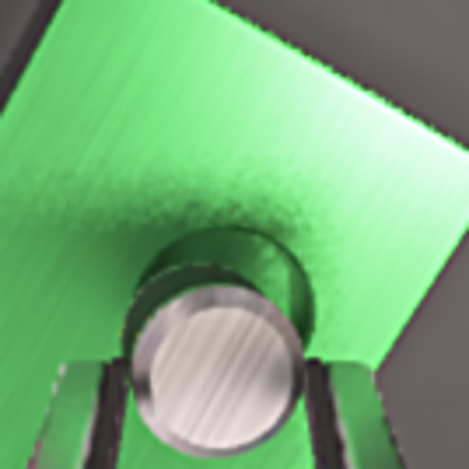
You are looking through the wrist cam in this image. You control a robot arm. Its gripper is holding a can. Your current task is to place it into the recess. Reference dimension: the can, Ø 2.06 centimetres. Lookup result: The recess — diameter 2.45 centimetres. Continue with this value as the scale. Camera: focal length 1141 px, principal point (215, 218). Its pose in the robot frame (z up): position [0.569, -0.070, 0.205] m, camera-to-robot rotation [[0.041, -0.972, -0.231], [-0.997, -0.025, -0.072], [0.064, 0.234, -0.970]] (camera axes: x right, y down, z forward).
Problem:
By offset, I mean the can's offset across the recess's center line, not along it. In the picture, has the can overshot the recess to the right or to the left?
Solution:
It has overshot to the left.

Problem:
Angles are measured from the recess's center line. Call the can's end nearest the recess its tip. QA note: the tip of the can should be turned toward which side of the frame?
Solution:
Right

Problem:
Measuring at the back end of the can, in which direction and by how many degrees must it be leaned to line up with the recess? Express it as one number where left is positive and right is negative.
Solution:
+6°

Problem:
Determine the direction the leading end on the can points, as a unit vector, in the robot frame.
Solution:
[-0.11, 0.09, -0.99]

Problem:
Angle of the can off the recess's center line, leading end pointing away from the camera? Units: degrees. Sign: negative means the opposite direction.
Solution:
5

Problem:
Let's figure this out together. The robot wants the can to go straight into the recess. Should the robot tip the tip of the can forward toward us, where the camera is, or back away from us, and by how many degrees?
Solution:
Forward toward us, 5 degrees.

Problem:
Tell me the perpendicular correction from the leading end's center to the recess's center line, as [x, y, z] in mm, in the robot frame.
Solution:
[0.5, -4.3, 0.0]
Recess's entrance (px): (224, 315)
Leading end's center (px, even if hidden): (196, 336)
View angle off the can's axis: 15 degrees
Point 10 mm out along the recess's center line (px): (229, 339)
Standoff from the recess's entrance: 7.4 mm
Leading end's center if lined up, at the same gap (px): (228, 333)
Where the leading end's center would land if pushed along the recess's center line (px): (193, 318)
